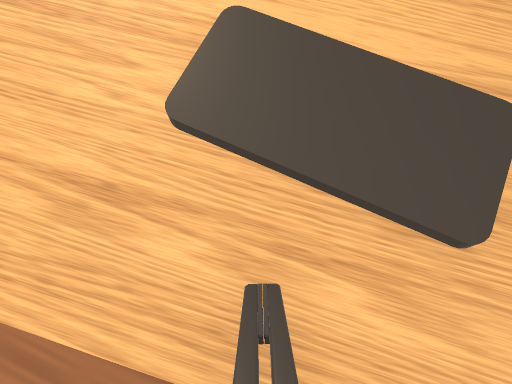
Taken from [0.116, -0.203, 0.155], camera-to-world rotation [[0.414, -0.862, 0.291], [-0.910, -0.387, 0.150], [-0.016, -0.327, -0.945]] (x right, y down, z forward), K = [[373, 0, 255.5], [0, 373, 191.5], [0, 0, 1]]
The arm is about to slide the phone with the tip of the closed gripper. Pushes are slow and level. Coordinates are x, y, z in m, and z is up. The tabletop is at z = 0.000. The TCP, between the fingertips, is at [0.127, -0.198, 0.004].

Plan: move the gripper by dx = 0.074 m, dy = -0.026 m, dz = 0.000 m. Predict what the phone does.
It slides, and turns counterclockwise by about 20° (seen from above).

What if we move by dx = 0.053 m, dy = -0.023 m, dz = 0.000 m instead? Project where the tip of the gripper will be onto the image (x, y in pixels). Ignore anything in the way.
[363, 193]

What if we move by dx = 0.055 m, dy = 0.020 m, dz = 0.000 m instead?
[272, 152]
